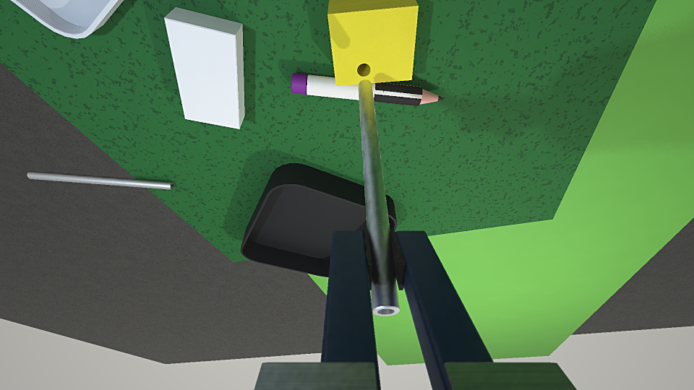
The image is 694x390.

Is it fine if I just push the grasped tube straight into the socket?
Yes. It's lined up and straight, so push it straight in.
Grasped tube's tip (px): (365, 86)
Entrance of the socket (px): (363, 70)
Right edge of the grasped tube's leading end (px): (372, 85)
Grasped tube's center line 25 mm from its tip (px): (367, 109)
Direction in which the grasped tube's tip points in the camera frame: [-0.01, -0.76, 0.65]
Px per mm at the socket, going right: 1.5
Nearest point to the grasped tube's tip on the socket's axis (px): (365, 86)
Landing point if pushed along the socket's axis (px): (363, 70)
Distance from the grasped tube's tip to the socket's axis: 0 mm
